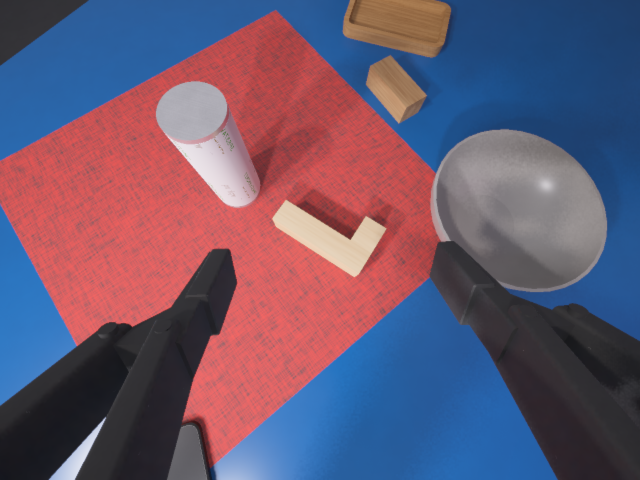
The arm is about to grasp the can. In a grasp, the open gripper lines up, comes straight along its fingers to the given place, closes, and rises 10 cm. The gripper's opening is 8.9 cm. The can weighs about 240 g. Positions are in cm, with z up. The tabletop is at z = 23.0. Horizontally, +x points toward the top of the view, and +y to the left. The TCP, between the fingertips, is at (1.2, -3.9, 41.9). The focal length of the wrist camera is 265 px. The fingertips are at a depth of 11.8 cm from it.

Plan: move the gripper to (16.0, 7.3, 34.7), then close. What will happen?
It's held firmly, and lifts cleanly.

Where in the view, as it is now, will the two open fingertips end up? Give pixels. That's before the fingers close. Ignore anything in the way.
(137, 102) and (245, 101)

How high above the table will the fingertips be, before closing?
11.7 cm
